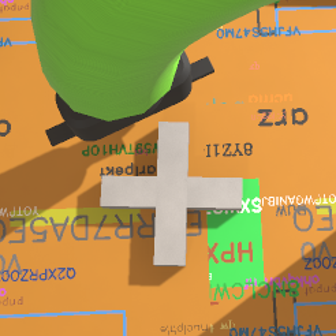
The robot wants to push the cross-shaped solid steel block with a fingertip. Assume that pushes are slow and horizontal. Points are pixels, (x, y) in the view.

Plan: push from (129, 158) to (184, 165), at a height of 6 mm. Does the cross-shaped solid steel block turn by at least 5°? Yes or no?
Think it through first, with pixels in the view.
In the view, it goes mostly right.
The center of mass is at (172, 193).
The push's line passes above the center of mass.
Pushing right, above the center of mass, turns it clockwise.
Answer: Yes
